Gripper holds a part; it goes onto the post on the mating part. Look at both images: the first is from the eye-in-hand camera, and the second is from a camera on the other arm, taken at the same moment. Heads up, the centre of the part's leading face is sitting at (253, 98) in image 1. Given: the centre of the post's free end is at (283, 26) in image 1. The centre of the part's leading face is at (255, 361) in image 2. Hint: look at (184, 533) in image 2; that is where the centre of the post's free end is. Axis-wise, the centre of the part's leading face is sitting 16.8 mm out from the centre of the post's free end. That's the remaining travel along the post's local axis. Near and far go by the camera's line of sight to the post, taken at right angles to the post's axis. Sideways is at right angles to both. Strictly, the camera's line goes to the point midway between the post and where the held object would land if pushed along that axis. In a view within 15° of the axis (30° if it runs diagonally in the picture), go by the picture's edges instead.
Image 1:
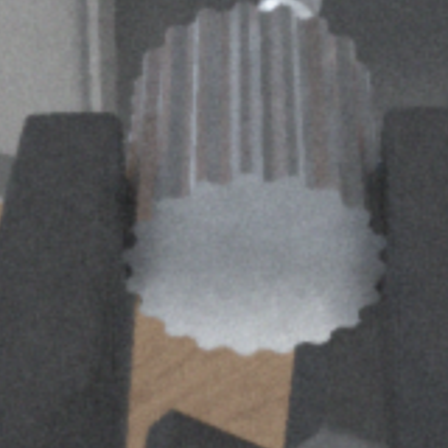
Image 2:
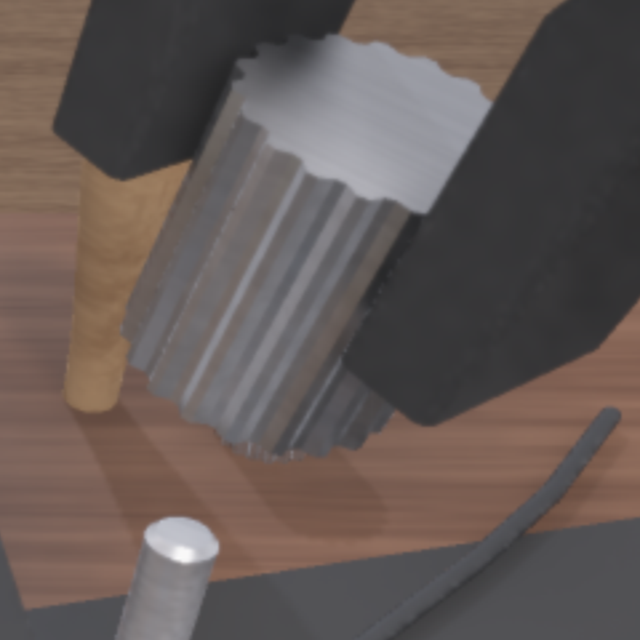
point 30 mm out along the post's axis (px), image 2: (274, 230)
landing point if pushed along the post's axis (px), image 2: (206, 519)
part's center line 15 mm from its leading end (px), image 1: (254, 202)

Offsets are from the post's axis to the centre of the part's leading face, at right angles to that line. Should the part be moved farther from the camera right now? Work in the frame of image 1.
Yes

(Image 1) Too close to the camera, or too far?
Too close.
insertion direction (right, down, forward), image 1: [0.19, -0.73, 0.66]
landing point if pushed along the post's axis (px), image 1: (281, 0)
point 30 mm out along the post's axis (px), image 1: (230, 213)

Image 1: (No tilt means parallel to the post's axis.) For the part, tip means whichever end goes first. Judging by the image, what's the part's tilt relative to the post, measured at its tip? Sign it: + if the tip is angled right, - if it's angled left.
-11°

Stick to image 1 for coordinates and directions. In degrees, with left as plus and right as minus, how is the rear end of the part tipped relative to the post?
-11°
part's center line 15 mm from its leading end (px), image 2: (334, 216)
